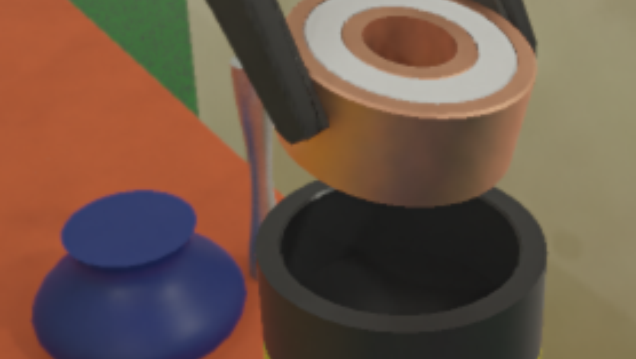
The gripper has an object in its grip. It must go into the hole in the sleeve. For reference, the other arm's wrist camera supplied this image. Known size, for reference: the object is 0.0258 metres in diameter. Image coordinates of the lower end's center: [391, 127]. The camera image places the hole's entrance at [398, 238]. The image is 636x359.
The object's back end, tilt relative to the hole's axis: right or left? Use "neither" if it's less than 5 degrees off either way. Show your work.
Lower end at [391, 127]
10 mm back along its center line: [408, 48]
If it were straight, that would be at [390, 41]
The difference has a component of 17.1 px right
At about 9.83 px/mm, that's 17.1 / 9.83 = 1.7 mm
Its back end leans asin(1.7 / 10) = 10° that way, so its lower end points left
So: Right

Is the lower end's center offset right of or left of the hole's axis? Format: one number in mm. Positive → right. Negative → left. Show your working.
Lower end at [391, 127], hole at [398, 238]
Gap along the axis ≈ 14.3 mm
Pushed straight in, it lands at [393, 238]
Its miss has a component of 4.8 px left
Scale that way ≈ 8.89 px/mm
Offset = 4.8 / 8.89 = 0.5 mm
So: -0.5

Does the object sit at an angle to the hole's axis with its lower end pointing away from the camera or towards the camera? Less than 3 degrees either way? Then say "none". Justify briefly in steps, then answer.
If it were straight, the object would be seen about 62° from end-on
It's seen about 55° from end-on
Its back end leans 62 - 55 = 7° towards the camera, so its lower end points away from the camera
So: Away

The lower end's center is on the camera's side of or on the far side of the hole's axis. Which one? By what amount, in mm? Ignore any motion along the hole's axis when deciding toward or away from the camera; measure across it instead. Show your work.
Lower end at [391, 127], hole at [398, 238]
Gap along the axis ≈ 14.3 mm
Pushed straight in, it lands at [393, 238]
Its miss has a component of 0.3 px away from the camera
Scale that way ≈ 5.04 px/mm
Offset = 0.3 / 5.04 = 0.1 mm
So: 0.1 mm to the far side

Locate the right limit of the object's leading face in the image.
[511, 143]

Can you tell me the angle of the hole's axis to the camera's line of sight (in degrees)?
56

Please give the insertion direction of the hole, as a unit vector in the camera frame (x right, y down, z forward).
[0.07, 0.90, 0.42]

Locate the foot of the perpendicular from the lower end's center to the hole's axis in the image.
[396, 127]
